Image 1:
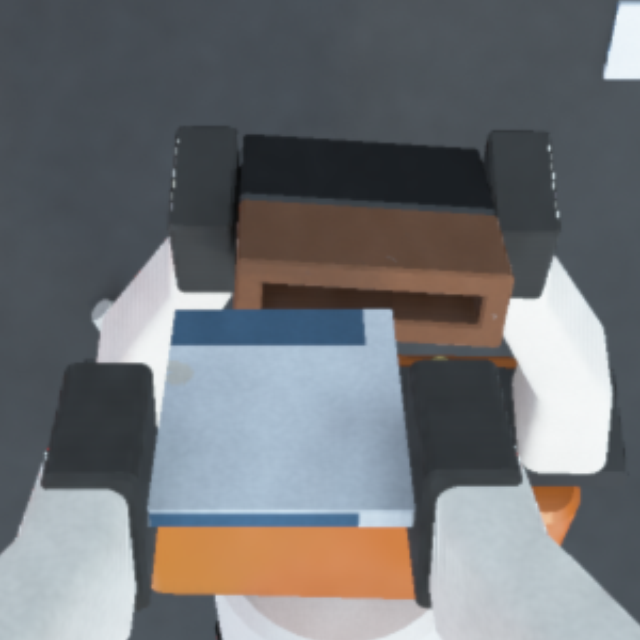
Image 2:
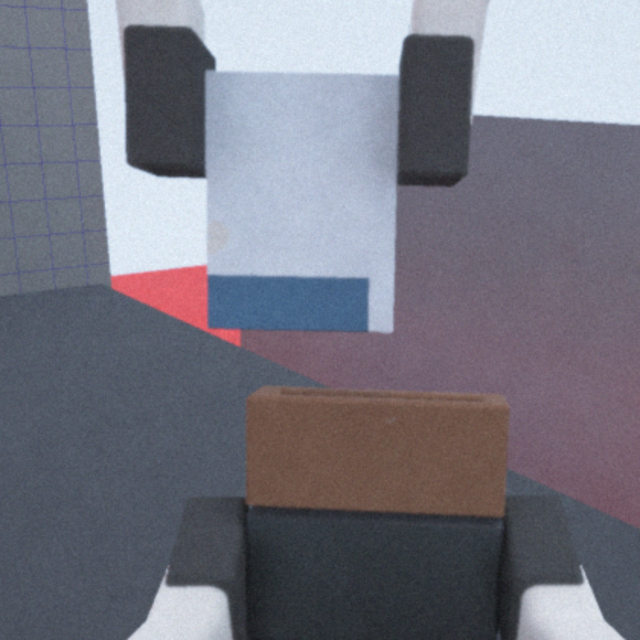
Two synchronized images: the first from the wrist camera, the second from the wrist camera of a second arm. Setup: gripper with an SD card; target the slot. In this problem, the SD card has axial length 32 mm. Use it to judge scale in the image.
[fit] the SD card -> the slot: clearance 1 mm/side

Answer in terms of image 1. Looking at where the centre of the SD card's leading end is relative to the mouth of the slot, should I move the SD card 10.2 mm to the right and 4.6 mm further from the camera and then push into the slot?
No. Roll the SD card 5° clockwise, as seen from its tail end. Then make that move, and guide it straight in.
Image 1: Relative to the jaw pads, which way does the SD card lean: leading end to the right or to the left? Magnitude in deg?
right, 1°
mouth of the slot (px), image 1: [371, 305]
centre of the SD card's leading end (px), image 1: [283, 315]
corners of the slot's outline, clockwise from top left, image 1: [262, 284], [483, 298], [478, 326], [260, 313]
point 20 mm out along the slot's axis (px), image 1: [383, 415]
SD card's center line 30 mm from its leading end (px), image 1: [281, 504]
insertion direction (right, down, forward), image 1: [0.00, -0.54, 0.84]
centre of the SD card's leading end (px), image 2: [300, 330]
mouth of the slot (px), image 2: [379, 395]
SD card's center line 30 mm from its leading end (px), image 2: [302, 90]
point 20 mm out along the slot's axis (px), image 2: [383, 235]
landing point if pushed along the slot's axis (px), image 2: [299, 388]
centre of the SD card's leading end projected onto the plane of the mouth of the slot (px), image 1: [283, 277]
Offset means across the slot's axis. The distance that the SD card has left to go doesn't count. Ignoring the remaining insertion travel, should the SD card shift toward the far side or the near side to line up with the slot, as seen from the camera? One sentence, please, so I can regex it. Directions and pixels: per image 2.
It should shift toward the near side.
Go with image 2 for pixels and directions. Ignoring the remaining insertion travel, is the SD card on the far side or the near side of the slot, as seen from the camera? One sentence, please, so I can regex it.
It is on the far side.
